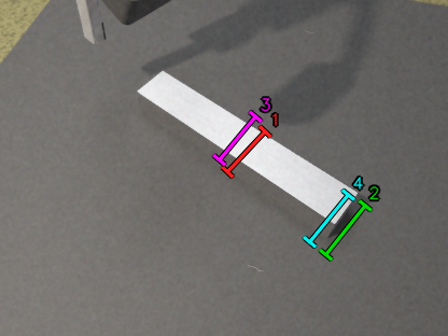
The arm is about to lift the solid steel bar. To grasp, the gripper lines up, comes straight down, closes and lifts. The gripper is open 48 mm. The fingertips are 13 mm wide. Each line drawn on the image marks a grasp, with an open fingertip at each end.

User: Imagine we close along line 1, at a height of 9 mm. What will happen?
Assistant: It's held firmly, and lifts cleanly.
